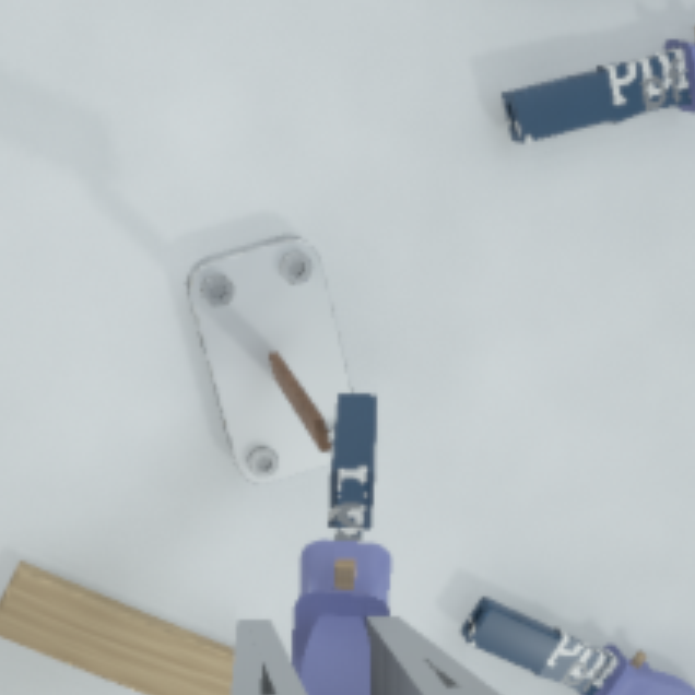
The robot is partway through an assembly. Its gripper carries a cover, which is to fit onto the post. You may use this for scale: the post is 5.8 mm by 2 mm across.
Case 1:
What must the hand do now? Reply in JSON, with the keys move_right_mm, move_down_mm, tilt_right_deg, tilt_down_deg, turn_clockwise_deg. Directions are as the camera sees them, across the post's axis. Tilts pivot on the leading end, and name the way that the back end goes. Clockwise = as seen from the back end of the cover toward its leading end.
{"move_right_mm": -4.6, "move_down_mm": 3.8, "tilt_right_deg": 15, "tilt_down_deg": -14, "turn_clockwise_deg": -13}

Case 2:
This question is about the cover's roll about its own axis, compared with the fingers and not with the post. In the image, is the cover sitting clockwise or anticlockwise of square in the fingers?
anticlockwise

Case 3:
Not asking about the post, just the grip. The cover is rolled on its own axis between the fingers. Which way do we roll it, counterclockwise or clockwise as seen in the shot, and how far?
Clockwise, 5.4°

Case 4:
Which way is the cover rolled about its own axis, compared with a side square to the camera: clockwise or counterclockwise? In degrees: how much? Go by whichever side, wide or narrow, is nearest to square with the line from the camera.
counterclockwise, 0.6 degrees
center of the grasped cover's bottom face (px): (356, 420)
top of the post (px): (322, 435)
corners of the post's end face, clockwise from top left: (312, 421), (324, 417), (331, 449), (320, 453)
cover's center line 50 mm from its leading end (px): (340, 631)
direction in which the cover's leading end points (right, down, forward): [0.25, -0.51, 0.82]
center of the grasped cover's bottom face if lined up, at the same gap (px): (327, 442)
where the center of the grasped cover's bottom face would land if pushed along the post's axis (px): (351, 413)
